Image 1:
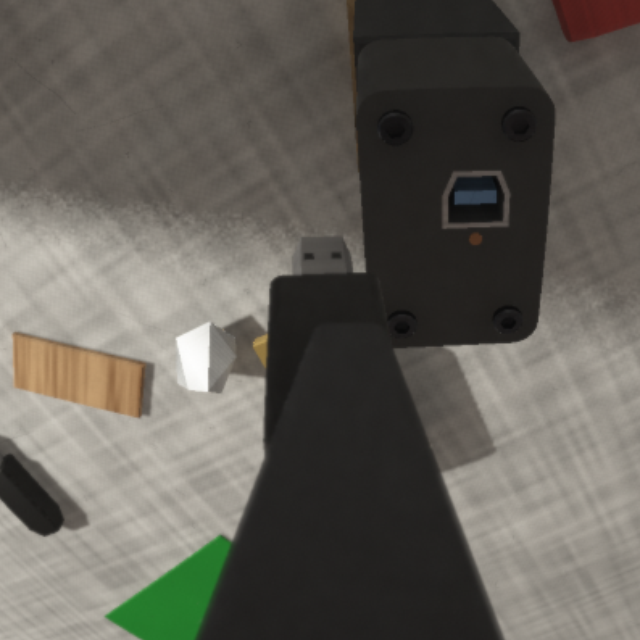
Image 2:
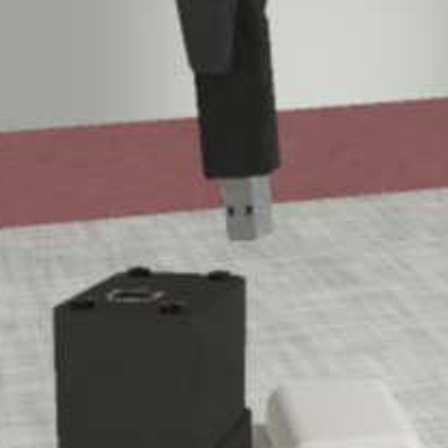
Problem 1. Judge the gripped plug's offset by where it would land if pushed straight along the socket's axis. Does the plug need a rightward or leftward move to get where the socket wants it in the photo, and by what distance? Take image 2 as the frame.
Leftward, 22.6 mm

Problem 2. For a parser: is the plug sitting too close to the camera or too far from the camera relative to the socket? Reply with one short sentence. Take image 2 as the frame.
It is too close to the camera.

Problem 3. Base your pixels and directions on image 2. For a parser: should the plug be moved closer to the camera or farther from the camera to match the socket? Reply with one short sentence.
It should be moved farther from the camera.

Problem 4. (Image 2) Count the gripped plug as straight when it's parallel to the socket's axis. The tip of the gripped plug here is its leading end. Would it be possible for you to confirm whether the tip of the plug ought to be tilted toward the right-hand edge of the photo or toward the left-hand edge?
It ought to be tilted toward the left-hand edge.
